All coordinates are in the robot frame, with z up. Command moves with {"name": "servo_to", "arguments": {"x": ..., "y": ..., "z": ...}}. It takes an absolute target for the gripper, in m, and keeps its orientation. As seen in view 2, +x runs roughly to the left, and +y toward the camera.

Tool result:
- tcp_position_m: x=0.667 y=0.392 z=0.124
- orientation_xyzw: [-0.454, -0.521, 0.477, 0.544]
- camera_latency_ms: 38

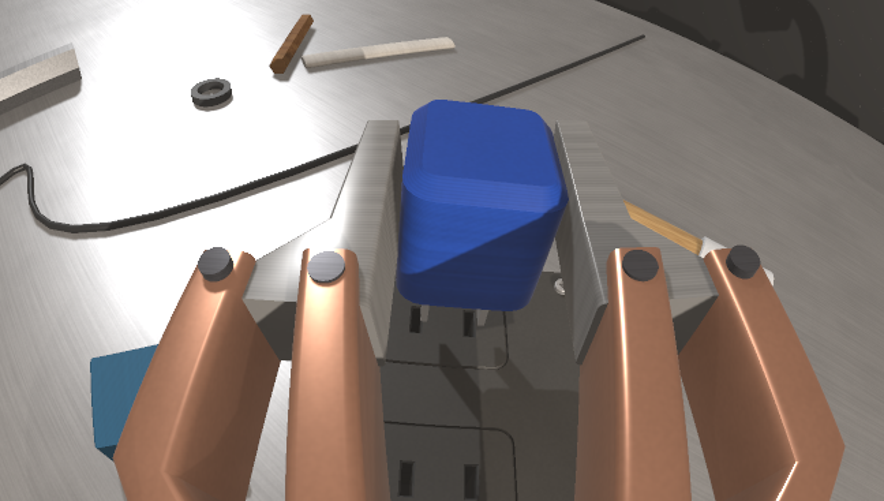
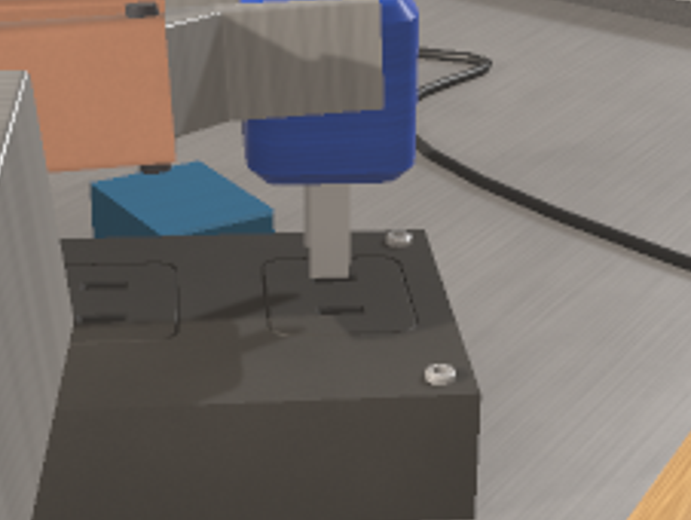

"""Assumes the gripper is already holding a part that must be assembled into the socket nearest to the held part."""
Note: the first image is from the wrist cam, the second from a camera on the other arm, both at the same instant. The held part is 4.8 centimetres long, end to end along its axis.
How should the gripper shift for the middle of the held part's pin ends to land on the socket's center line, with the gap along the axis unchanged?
{"name": "servo_to", "arguments": {"x": 0.665, "y": 0.391, "z": 0.124}}
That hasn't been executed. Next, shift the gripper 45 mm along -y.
{"name": "servo_to", "arguments": {"x": 0.667, "y": 0.347, "z": 0.124}}
